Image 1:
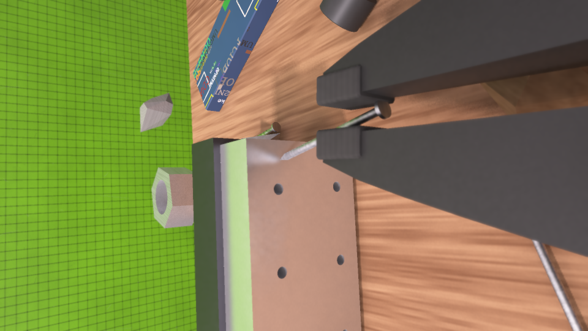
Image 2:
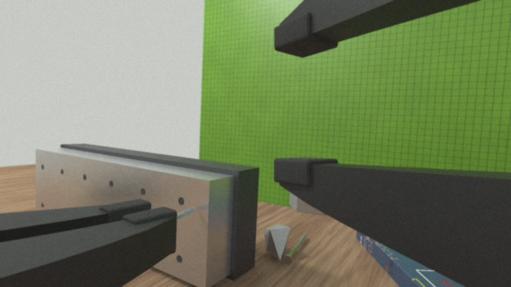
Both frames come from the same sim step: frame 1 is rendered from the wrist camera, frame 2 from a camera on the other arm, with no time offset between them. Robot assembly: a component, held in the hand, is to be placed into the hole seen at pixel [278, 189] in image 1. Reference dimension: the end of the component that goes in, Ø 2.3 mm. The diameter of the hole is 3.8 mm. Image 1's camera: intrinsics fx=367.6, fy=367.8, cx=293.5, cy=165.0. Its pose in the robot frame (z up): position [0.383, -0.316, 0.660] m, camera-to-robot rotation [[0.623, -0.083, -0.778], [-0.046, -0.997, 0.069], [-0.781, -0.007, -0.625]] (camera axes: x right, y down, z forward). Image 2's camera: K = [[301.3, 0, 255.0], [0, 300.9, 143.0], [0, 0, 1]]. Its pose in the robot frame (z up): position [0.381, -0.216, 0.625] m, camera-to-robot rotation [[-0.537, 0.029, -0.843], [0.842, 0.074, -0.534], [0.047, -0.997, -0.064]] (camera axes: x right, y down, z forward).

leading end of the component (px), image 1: (280, 159)
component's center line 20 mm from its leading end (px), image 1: (320, 139)
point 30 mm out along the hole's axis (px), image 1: (345, 185)
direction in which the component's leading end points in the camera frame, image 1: [-0.61, 0.28, 0.74]
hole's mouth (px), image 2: (181, 201)
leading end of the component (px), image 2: (196, 207)
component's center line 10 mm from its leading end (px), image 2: (183, 214)
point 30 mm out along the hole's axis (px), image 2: (120, 216)
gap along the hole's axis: 0.000 m
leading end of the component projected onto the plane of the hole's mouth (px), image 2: (197, 207)
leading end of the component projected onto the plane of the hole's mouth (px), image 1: (280, 159)
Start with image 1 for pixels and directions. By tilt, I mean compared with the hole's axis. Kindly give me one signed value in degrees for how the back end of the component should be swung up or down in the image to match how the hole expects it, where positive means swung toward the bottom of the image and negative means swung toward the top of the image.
+11.2°
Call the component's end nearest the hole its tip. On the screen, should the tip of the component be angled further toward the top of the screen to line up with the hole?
Yes
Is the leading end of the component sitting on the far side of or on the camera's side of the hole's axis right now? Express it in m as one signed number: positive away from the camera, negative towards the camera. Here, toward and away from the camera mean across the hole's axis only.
0.002
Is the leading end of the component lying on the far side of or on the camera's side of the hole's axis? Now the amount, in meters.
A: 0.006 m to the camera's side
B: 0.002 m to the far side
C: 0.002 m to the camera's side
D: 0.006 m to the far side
B
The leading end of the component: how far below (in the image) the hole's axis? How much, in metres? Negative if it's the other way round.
-0.010
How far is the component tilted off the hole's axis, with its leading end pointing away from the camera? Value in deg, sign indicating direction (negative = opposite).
-1.4
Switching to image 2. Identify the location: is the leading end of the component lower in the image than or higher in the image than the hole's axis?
lower
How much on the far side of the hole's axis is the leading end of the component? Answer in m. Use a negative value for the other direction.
-0.009
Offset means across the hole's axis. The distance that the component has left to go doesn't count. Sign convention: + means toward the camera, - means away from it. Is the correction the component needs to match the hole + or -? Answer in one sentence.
The correction is -.
